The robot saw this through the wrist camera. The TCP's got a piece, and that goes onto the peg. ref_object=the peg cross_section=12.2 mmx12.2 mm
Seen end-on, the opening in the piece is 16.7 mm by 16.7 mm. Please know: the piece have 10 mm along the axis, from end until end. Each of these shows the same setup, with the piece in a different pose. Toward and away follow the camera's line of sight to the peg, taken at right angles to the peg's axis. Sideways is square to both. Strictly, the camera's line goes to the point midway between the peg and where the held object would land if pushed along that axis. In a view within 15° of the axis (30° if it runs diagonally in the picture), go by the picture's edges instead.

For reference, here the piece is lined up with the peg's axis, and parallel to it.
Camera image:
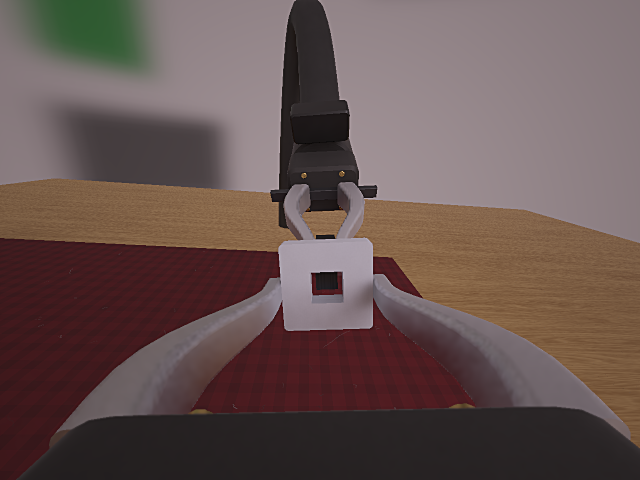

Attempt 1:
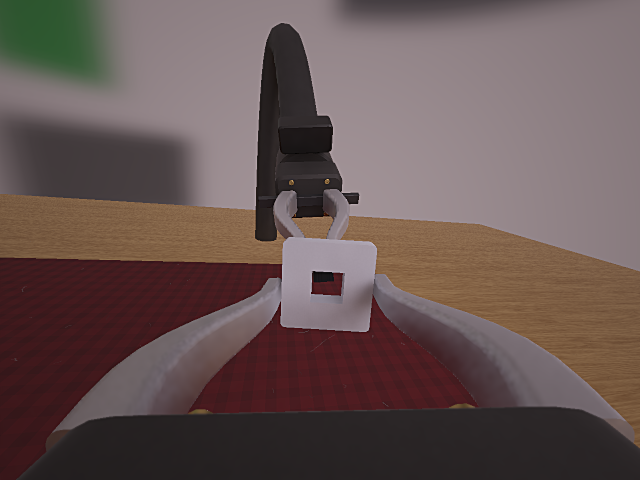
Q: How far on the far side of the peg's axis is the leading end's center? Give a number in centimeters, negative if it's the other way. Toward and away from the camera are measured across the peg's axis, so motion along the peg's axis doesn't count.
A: +0.17

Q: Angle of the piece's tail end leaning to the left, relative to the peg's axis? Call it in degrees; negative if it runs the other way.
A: +8

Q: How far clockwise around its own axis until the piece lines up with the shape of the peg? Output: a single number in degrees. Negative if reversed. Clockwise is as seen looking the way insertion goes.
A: -6

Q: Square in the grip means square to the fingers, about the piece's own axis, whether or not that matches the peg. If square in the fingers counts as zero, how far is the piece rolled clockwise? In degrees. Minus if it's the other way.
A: +6

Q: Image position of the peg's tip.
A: (323, 272)
